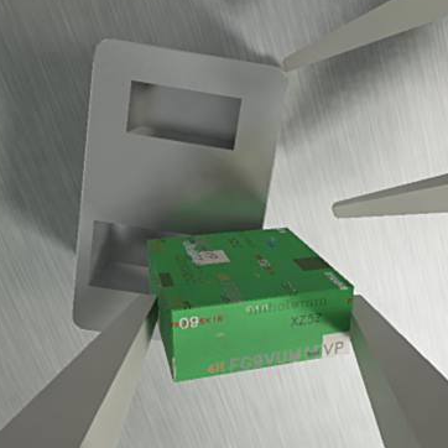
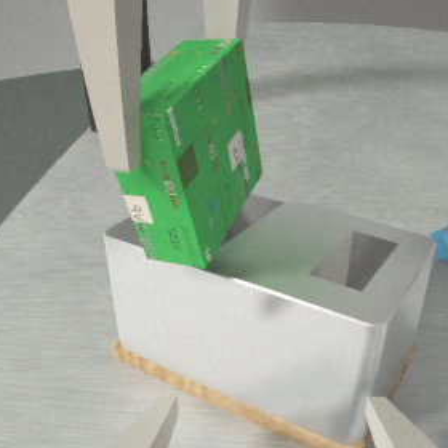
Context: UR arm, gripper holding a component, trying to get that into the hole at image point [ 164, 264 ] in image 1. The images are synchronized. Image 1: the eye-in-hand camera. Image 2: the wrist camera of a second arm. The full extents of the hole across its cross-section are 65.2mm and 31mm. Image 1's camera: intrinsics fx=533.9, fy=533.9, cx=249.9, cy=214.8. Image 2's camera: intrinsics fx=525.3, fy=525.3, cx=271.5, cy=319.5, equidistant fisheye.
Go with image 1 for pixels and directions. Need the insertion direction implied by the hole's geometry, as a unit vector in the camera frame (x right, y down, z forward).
[0.00, -0.25, 0.97]
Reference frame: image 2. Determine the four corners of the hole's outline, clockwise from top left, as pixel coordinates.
[147, 238], [231, 189], [284, 202], [206, 256]
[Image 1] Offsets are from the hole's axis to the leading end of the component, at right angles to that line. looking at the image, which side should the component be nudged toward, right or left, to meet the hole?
left
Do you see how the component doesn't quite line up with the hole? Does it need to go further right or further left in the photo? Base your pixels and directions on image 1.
It needs to go further left.
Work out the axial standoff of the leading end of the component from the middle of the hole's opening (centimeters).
1.4
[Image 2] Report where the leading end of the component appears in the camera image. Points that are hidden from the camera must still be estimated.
[208, 213]
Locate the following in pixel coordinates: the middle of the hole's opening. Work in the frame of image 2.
[220, 218]
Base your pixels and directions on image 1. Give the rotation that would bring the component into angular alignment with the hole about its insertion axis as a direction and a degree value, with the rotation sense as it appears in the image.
clockwise 9 deg
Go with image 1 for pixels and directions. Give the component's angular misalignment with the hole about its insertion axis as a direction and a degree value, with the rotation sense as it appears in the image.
anticlockwise 9 deg
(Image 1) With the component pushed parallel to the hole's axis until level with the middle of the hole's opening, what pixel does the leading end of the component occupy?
[221, 250]
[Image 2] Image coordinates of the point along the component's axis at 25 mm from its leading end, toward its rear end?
[195, 161]
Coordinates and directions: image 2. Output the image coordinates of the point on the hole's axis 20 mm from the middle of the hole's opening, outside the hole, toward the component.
[220, 177]
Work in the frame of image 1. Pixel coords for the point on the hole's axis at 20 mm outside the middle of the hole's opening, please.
[156, 281]
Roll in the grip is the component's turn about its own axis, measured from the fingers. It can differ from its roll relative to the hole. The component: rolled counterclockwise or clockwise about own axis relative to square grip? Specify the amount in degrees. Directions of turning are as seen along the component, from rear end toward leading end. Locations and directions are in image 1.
0 degrees
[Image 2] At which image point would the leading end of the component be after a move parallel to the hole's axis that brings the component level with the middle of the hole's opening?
[209, 245]
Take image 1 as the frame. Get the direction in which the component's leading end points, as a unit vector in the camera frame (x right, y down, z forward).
[-0.29, -0.29, 0.91]
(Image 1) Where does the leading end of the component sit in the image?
[219, 260]
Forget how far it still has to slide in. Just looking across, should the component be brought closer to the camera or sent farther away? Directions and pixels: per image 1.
farther away
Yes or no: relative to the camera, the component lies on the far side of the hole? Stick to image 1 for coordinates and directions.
No
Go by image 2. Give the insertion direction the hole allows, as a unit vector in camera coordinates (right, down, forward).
[-0.04, 0.81, 0.59]
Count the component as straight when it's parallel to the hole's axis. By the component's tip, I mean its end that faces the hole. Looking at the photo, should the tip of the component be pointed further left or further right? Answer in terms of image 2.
It should be pointed further left.
